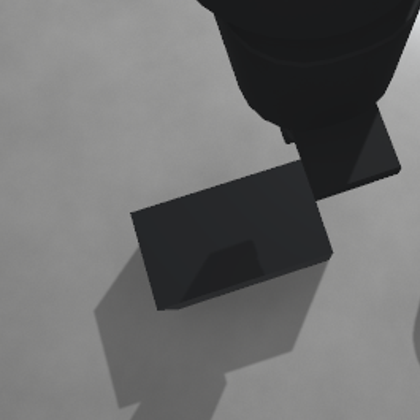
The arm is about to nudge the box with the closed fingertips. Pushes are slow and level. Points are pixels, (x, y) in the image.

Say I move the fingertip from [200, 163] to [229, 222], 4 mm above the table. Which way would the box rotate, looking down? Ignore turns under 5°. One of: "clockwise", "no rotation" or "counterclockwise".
no rotation
